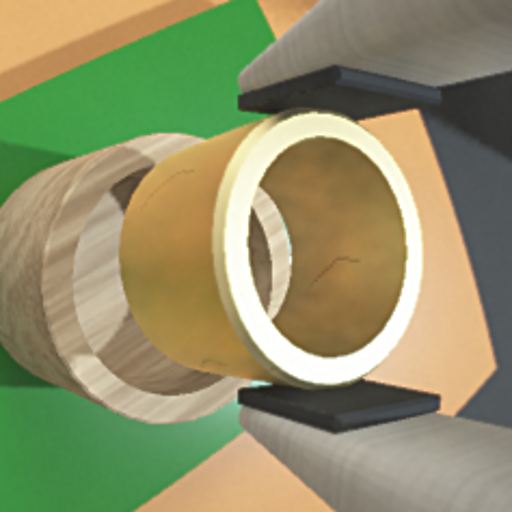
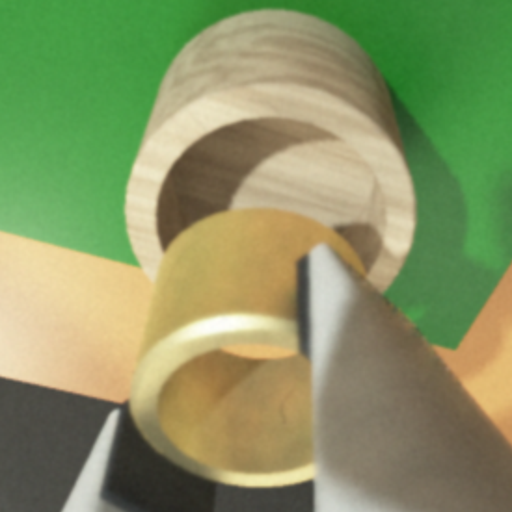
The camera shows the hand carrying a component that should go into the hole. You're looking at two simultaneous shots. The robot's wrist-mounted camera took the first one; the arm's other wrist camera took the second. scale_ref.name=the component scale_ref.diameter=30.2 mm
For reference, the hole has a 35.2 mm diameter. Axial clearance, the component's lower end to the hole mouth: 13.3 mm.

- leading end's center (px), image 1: (222, 257)
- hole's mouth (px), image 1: (181, 279)
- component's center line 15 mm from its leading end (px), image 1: (293, 250)
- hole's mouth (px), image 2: (271, 228)
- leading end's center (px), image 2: (262, 298)
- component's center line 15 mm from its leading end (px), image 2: (257, 373)
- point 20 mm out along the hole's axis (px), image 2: (268, 307)
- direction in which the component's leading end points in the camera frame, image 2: [0.02, -0.70, 0.71]
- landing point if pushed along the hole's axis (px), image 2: (264, 247)
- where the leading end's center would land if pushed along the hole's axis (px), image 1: (171, 257)
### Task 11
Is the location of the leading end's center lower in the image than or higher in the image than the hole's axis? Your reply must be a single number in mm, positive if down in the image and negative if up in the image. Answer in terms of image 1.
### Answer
-3.2
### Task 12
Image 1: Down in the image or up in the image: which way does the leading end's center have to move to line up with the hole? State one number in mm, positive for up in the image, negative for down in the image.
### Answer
-3.2
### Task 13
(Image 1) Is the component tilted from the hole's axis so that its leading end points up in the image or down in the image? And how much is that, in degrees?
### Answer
3 deg down
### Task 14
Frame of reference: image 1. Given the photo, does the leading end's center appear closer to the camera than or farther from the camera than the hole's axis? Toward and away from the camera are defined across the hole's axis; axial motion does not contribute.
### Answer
closer
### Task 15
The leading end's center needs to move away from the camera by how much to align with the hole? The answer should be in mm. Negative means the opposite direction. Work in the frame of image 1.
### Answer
1.8
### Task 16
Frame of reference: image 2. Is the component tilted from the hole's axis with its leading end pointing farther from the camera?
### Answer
no
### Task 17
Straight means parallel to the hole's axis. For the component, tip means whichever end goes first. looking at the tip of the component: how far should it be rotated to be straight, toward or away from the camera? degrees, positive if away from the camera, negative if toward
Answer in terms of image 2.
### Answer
+3°
